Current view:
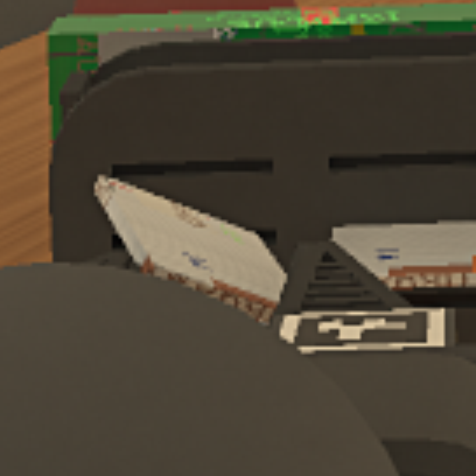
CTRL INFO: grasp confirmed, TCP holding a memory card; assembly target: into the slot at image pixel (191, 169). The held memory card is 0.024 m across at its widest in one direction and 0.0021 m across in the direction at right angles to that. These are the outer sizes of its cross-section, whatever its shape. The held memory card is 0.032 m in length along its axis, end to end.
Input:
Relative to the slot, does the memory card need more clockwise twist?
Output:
No.
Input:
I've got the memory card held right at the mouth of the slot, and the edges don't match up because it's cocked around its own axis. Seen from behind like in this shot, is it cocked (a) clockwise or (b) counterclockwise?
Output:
a
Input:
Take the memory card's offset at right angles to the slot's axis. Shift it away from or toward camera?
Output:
Away
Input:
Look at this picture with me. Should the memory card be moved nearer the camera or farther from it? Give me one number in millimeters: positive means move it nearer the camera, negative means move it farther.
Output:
-5.7 mm
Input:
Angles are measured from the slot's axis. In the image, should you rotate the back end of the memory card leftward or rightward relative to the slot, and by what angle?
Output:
Leftward, 19°
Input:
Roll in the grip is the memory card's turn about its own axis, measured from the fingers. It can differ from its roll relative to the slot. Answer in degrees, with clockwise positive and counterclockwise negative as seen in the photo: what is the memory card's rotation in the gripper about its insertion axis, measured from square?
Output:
+30°
